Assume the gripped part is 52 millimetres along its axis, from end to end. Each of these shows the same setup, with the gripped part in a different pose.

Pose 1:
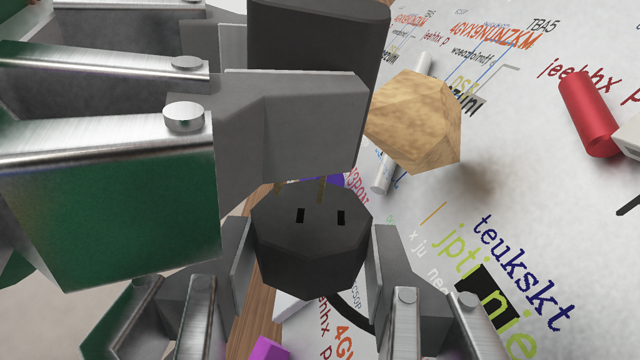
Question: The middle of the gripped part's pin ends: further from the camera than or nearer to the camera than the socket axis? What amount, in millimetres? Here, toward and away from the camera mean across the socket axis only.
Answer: Further, 1 mm
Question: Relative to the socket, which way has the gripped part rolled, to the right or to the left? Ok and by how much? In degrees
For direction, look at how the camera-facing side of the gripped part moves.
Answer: Left, 6°
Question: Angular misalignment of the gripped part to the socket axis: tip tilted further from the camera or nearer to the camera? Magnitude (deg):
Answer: Further, 5°
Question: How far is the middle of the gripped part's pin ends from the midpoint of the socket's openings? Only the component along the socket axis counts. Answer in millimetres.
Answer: 9 mm

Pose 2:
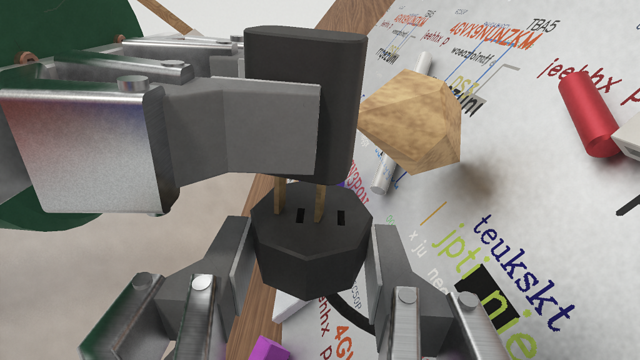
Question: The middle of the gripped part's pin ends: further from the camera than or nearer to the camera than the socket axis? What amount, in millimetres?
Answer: Further, 1 mm
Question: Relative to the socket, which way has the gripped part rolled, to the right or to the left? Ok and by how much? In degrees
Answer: Left, 12°
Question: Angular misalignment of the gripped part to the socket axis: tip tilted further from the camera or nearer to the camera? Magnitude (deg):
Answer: Nearer, 6°
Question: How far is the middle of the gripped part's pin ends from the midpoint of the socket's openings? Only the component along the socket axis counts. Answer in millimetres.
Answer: 0 mm

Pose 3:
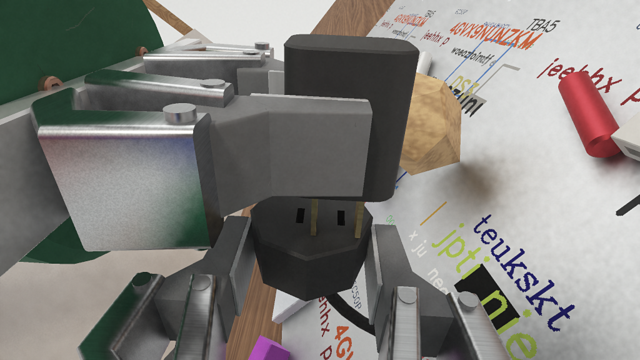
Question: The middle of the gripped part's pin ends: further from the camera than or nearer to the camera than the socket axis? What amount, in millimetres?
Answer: Nearer, 6 mm
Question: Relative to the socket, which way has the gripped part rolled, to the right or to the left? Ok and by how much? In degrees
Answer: 0°
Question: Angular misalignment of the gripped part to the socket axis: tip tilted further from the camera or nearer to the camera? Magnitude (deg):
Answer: Nearer, 4°
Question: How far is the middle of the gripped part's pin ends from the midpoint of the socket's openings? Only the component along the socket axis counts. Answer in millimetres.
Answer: 0 mm

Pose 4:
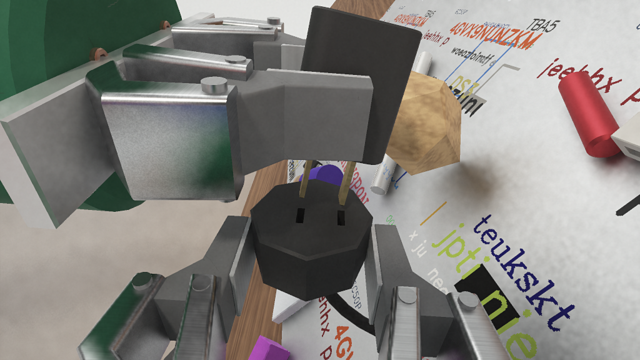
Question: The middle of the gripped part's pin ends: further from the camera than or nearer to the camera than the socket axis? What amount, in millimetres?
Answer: Further, 5 mm
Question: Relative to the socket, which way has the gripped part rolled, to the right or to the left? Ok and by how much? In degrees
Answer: Right, 2°
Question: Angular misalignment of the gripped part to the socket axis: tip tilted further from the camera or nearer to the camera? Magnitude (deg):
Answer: Nearer, 11°
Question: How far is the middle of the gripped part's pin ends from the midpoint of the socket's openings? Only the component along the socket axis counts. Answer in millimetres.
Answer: 4 mm

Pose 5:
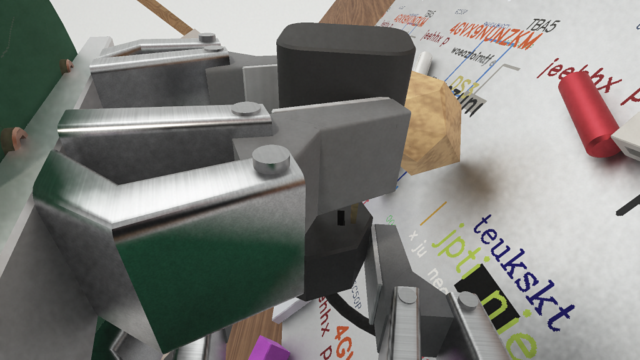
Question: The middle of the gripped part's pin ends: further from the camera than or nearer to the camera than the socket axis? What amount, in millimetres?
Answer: Nearer, 1 mm
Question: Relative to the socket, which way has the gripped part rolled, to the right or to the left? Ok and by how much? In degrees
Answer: Left, 2°
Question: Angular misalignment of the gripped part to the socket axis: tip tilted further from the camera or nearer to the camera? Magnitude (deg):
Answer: Further, 3°
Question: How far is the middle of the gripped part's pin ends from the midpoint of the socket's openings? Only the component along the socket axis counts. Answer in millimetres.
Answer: 2 mm

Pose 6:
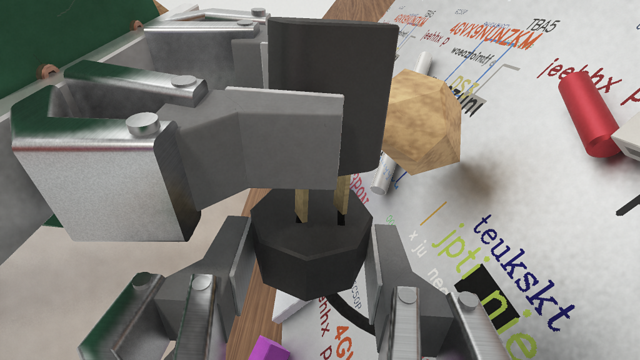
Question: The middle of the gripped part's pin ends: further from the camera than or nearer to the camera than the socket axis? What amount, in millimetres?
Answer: Nearer, 3 mm
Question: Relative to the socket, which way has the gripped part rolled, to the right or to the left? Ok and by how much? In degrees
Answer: Right, 26°
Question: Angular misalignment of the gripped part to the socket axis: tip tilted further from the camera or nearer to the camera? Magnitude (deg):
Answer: Nearer, 7°
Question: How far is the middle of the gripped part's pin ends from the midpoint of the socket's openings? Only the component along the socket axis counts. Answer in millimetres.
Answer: 4 mm

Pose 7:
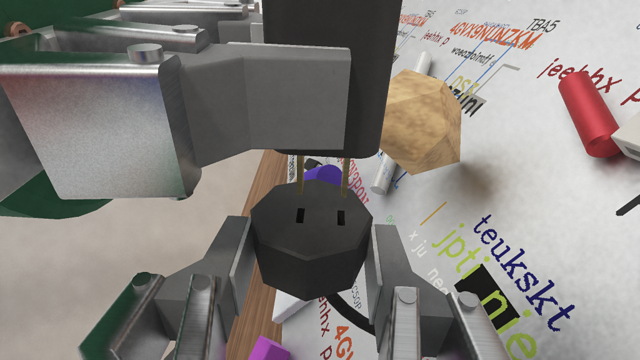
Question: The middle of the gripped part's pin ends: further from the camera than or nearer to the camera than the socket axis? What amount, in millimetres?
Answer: 0 mm
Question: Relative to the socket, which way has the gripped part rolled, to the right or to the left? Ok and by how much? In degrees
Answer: 0°
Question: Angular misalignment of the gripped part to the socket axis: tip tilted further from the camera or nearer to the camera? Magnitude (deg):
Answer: 0°
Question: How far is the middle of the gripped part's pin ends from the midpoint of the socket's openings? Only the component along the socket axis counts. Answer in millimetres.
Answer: 10 mm

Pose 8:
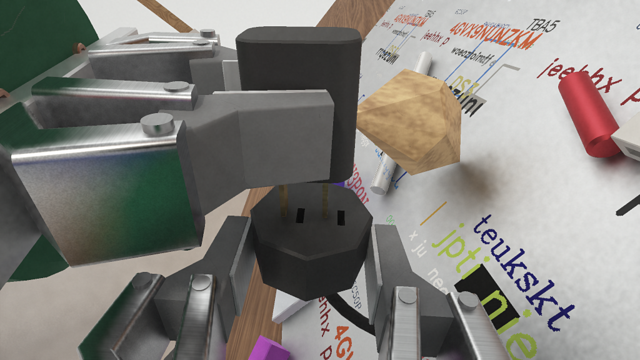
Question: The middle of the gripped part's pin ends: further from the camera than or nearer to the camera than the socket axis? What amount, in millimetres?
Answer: Further, 1 mm
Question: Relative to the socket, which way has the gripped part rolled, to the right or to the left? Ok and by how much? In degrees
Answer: 0°
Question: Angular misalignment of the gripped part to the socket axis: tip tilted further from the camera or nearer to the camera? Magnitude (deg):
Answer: Nearer, 2°
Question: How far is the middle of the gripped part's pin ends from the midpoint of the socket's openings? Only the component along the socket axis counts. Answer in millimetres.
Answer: 0 mm
